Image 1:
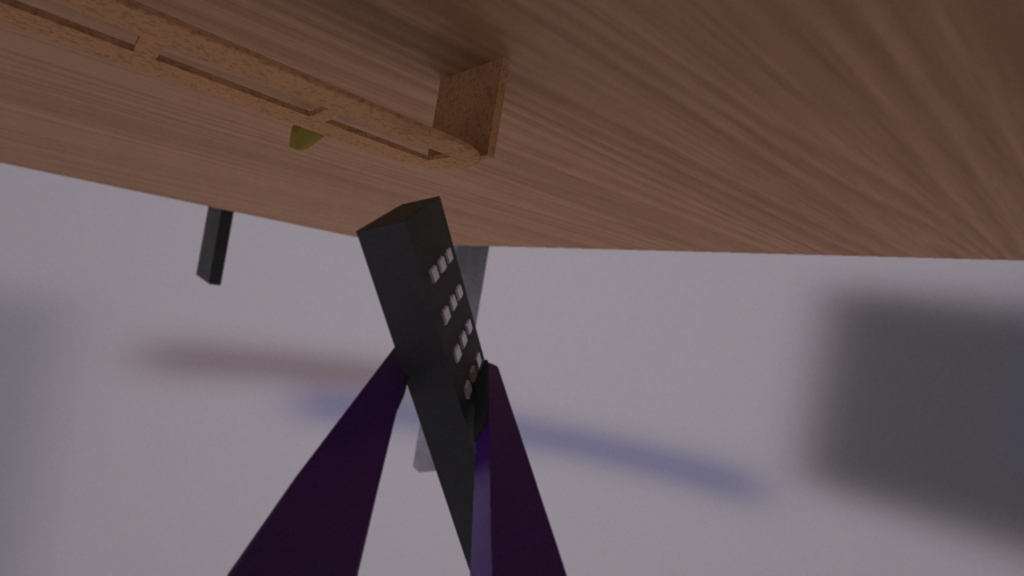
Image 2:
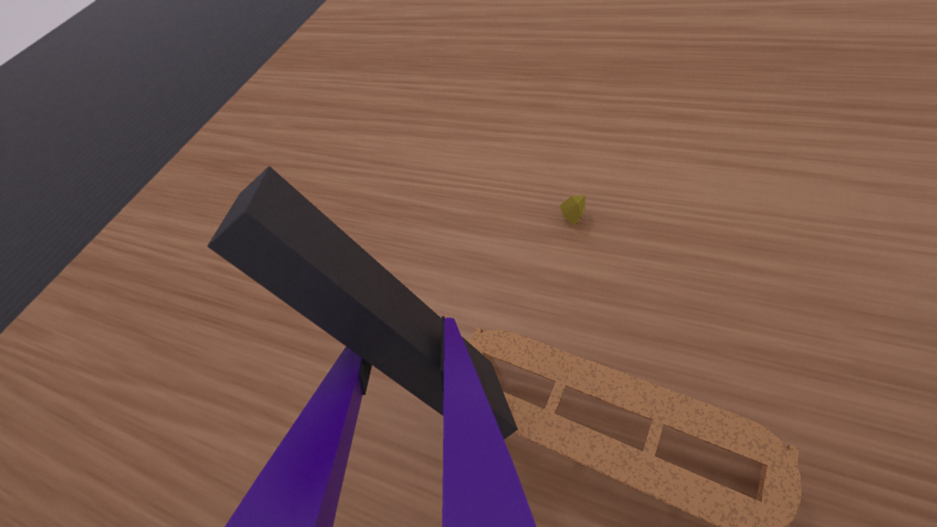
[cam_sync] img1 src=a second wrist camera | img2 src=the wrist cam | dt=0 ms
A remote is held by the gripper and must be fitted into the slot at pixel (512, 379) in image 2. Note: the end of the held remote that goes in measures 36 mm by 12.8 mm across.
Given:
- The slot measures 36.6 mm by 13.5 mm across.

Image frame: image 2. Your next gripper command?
Tilt the remote's rear end 21° right and 21° towards the camera, pivoting on its leading end. Turn it 40° counterclockwise, as seen from its rear end. Move the remote 11.6 mm right and 15.3 mm away from the camera. Then push it straight in.
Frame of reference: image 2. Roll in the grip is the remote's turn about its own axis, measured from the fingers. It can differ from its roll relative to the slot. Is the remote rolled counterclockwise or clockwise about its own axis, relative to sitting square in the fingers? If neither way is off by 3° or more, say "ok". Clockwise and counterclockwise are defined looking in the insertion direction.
counterclockwise
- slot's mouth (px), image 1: (390, 140)
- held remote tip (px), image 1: (402, 211)
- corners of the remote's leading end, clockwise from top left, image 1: (355, 230), (401, 204), (439, 195), (404, 220)
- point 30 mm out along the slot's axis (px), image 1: (374, 235)
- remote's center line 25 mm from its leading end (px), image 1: (427, 294)
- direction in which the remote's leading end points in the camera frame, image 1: [-0.22, -0.92, -0.31]
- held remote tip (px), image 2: (491, 402)
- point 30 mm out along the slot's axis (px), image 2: (503, 351)
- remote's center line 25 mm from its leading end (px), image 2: (451, 370)
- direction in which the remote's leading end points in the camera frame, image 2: [0.60, 0.62, 0.50]
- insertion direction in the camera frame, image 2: [0.19, 0.57, 0.80]
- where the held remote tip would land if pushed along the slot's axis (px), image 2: (499, 420)
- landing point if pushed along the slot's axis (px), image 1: (416, 129)
